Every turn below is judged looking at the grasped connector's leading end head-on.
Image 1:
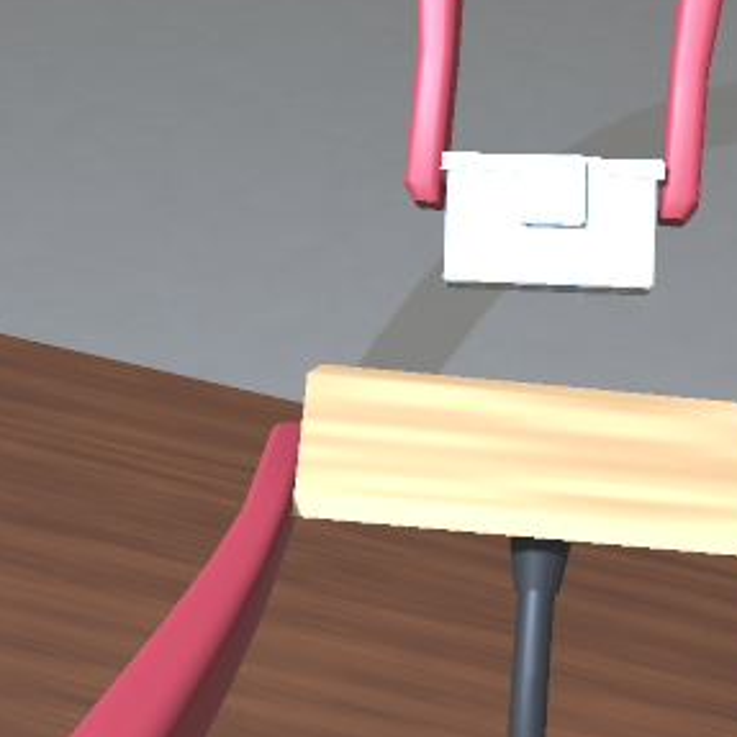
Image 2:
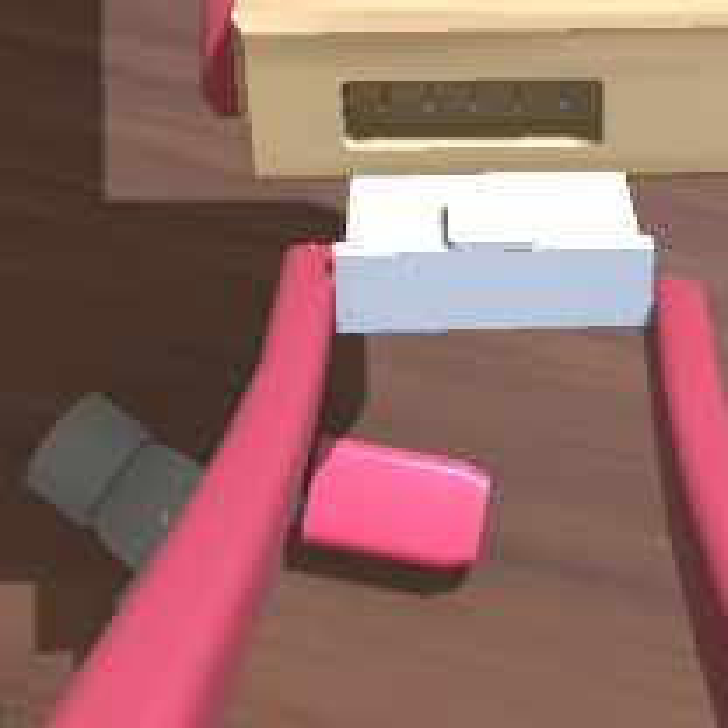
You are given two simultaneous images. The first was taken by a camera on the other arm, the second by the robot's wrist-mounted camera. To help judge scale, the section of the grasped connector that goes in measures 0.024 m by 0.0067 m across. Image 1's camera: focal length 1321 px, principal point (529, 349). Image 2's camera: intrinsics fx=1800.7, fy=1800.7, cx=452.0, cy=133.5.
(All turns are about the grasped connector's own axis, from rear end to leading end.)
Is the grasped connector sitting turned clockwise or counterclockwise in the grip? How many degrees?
6 degrees clockwise
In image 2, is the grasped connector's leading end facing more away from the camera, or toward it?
Away
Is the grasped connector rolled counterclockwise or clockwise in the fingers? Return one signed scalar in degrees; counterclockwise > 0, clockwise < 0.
-6
